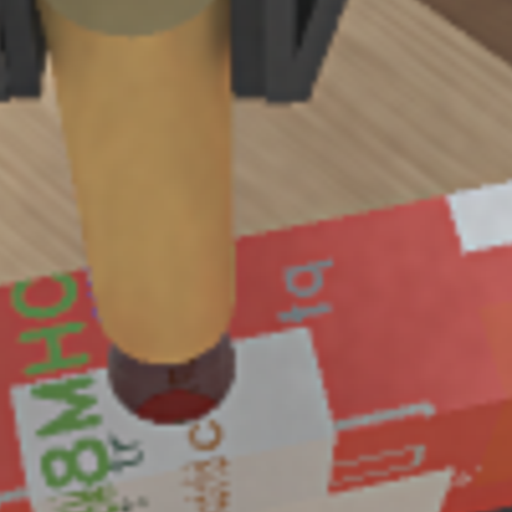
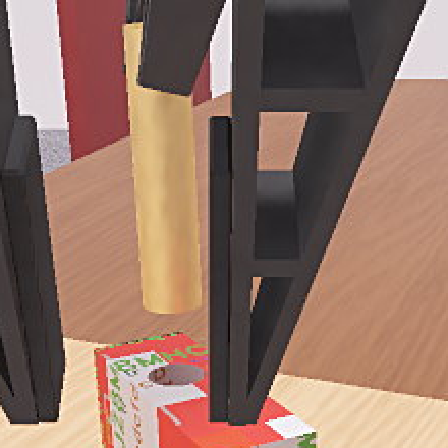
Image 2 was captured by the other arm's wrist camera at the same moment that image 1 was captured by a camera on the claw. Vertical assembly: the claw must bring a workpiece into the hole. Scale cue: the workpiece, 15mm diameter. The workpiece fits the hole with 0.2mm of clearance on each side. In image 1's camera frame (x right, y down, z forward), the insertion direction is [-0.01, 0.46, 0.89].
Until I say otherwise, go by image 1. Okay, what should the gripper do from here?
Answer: It's lined up and straight, so slide it straight in.
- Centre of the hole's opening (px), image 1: (171, 363)
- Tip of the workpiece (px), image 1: (165, 299)
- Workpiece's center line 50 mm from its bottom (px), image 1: (142, 63)
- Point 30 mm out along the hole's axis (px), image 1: (161, 259)
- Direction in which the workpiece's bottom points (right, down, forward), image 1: [-0.01, 0.46, 0.89]
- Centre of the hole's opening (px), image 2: (176, 374)
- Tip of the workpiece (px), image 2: (172, 303)
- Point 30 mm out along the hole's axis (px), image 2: (170, 263)
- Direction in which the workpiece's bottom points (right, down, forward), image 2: [0.04, 0.89, 0.45]
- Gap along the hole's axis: 19.6 mm
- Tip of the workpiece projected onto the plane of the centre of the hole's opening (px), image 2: (176, 374)
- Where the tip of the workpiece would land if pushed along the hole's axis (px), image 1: (171, 363)
